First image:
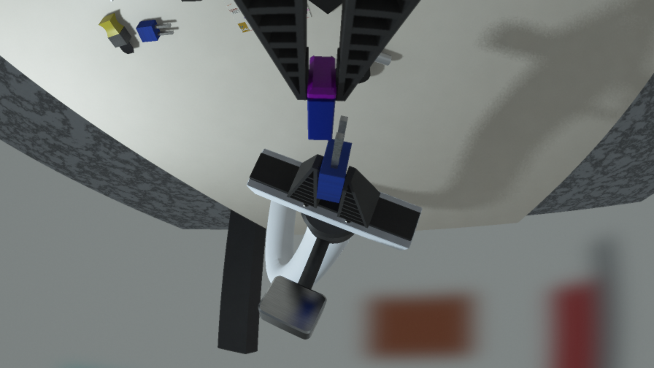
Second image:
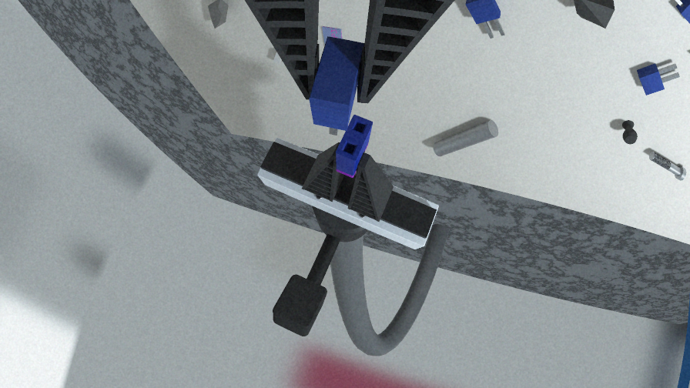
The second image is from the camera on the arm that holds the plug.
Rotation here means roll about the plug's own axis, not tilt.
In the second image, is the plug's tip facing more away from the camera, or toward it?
Away

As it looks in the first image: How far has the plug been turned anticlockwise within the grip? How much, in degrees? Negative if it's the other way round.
10
